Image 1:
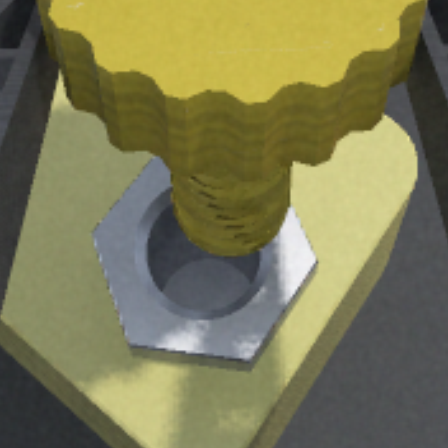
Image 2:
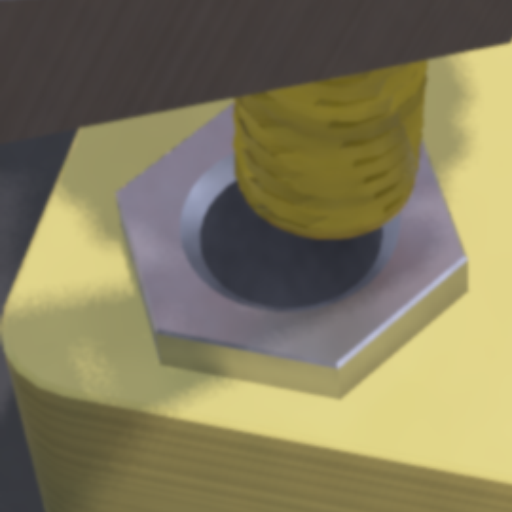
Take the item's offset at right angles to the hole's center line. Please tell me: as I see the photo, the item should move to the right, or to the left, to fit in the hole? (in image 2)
To the left

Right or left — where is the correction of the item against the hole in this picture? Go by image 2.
Left

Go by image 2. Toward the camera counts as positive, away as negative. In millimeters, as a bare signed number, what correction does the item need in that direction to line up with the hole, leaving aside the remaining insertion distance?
-3.8

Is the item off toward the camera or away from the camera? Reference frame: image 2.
toward the camera

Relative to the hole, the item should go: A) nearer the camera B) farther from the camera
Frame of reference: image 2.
B

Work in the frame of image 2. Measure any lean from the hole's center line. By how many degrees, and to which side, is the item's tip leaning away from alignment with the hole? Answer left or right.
4.7 degrees, left

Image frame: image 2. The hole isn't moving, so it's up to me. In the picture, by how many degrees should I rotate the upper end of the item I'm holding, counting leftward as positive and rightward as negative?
4.7°
